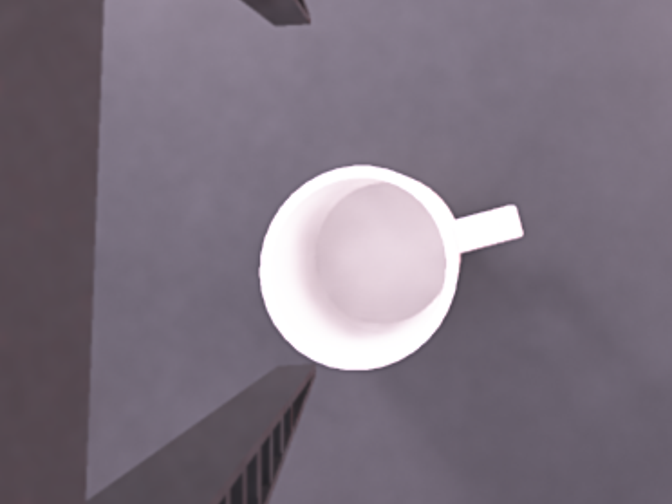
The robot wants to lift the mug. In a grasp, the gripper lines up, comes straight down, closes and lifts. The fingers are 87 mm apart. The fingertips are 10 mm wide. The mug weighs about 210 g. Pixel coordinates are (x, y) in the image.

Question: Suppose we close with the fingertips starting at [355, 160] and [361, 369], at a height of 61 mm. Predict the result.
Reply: It's held firmly, and lifts cleanly.
